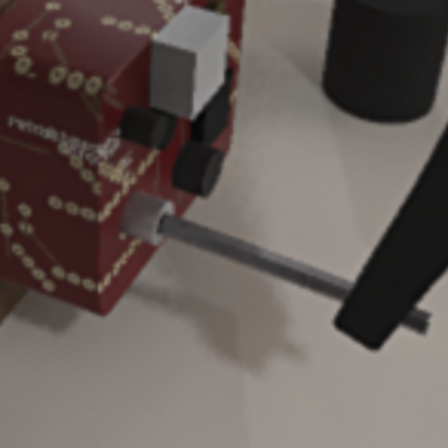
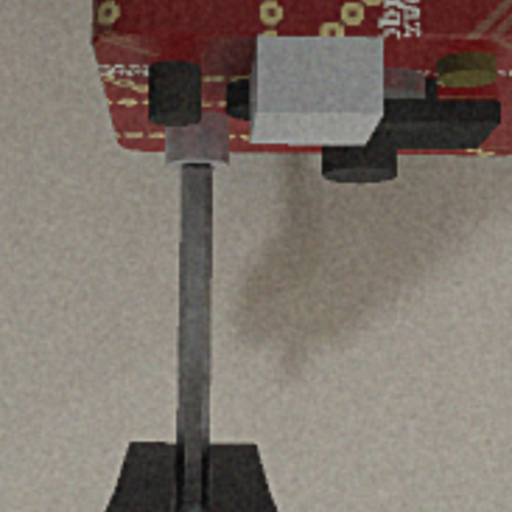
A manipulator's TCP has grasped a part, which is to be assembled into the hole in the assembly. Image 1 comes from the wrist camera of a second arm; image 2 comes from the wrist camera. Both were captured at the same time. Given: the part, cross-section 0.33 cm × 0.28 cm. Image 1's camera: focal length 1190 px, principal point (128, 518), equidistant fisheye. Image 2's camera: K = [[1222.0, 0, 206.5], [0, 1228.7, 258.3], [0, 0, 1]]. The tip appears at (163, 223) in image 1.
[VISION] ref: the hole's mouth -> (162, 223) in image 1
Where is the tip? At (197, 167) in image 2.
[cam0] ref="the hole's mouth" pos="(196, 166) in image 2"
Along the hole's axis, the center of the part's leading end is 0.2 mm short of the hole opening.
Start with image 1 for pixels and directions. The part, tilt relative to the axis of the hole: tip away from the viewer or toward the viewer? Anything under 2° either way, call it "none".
none

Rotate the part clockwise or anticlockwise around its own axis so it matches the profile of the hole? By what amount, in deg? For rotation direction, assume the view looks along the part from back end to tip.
Hard to tell from this view: probably between 24° clockwise and 4° anticlockwise. A closer look or another angle would help.
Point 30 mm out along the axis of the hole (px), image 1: (366, 298)
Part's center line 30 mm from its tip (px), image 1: (366, 300)
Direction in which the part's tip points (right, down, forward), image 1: [-0.89, -0.39, 0.24]
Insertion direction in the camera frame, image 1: [-0.89, -0.39, 0.24]
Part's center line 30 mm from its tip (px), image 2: (192, 470)
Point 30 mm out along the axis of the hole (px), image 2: (193, 469)
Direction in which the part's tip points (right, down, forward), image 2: [0.01, -0.99, 0.14]
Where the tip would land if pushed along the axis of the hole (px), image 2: (197, 166)
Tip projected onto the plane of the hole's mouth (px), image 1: (162, 223)

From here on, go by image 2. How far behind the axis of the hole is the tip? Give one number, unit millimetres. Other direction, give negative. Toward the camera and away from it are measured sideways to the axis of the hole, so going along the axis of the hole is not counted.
0.0
